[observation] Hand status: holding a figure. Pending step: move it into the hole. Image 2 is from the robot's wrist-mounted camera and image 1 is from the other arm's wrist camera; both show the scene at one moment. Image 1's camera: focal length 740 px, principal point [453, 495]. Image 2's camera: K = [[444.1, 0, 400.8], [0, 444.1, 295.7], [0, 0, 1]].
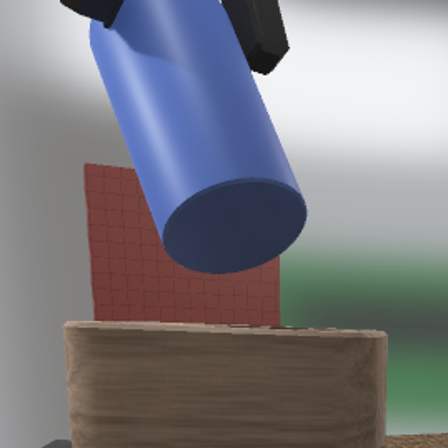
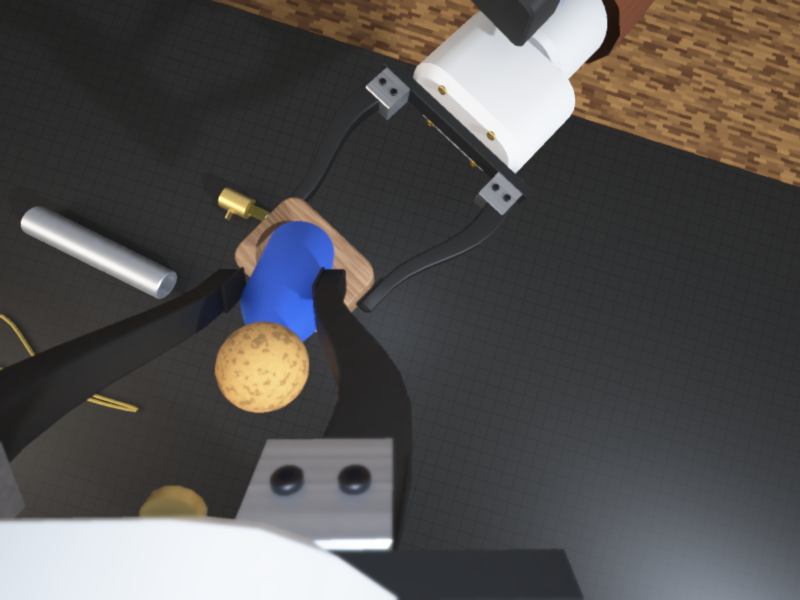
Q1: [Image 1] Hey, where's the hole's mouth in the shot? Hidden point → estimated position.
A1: [285, 328]

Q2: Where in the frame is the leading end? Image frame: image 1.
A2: [238, 231]

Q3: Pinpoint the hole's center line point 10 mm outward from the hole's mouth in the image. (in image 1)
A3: [285, 273]

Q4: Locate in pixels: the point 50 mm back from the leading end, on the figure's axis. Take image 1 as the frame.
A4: [151, 10]

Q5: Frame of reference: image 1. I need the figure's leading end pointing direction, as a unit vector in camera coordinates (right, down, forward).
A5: [0.38, 0.91, -0.18]

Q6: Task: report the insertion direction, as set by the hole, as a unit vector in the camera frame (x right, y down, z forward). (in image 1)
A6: [-0.04, 0.97, 0.23]

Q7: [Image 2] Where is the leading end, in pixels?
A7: [301, 251]

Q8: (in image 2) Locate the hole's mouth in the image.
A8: [289, 253]

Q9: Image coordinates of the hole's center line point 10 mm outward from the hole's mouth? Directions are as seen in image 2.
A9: [284, 249]

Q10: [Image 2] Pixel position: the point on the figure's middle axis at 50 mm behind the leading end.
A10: [278, 320]

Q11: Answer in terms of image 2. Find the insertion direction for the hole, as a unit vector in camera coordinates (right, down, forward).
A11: [-0.04, 0.07, 1.00]

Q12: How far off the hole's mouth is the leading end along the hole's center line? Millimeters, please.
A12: 17 mm

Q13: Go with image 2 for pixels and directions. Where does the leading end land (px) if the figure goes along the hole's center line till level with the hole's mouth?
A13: [308, 257]

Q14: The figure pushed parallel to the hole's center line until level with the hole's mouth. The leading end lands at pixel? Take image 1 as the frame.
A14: [240, 326]

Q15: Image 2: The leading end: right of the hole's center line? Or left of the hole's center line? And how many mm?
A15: Right, 8 mm

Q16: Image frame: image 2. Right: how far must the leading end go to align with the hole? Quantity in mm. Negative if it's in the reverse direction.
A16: -8

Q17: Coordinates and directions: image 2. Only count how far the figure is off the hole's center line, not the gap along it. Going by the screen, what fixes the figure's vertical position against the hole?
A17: Bring it higher

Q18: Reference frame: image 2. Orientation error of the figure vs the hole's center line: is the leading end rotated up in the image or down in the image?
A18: Up

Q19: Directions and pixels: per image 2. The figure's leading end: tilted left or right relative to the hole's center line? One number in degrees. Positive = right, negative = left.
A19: -1

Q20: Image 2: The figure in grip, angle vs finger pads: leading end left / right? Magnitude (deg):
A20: Left, 2°
